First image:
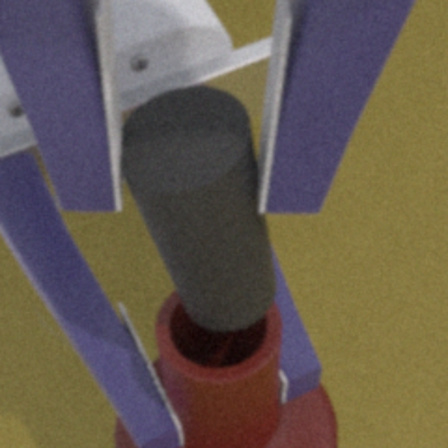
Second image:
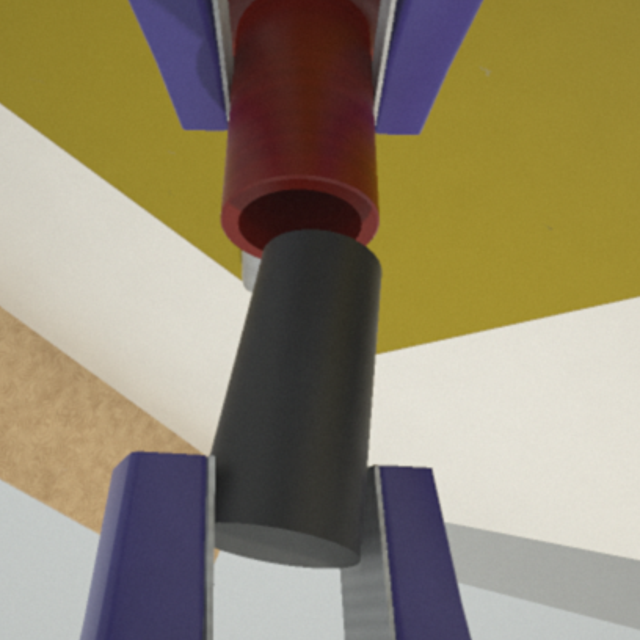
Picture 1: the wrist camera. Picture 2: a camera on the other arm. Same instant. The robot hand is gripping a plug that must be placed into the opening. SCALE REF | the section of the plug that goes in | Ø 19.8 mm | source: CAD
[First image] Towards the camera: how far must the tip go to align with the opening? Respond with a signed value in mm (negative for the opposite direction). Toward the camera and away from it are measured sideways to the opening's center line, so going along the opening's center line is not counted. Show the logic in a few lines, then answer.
The first image: tip at [229, 289], opening at [218, 325]
The second image: tip at [321, 266], opening at [299, 226]
Let g be the gap along the axis, d the offset away from the first image's camera, and s the offset to the right in the first image
s ≈ 2.5 mm
In the first image it looks 6.7 mm out along the axis: 0.53 g + 0.85 d - 0.01 s = 6.7
In the second image it looks 6.1 mm out along the axis: 0.83 g - 0.51 d + 0.21 s = 6.1
Solving: g = 8.4 mm, d = 2.7 mm
=> 2.7
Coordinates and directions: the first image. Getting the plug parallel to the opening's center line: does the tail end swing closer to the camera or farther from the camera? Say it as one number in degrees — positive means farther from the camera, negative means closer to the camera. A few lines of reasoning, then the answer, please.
If it were straight, the plug would be seen about 35° from end-on
It's seen about 35° from end-on
Its tail end leans 35 - 35 = 0°
=> 0
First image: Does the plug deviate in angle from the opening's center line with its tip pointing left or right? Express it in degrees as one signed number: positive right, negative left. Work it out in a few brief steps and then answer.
Tip at [229, 289]
30 mm back along its center line: [197, 187]
If it were straight, that would be at [225, 183]
The difference has a component of 27.8 px left
At about 6.21 px/mm, that's 27.8 / 6.21 = 4.5 mm
Its tail end leans asin(4.5 / 30) = 9° that way, so its tip points right
=> 9
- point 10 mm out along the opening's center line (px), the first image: [216, 297]
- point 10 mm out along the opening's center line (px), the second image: [299, 280]
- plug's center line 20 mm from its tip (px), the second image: [301, 386]
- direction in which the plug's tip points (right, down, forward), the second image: [0.15, -0.83, 0.53]
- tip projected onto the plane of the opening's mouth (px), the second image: [321, 221]
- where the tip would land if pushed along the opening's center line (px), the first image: [230, 313]
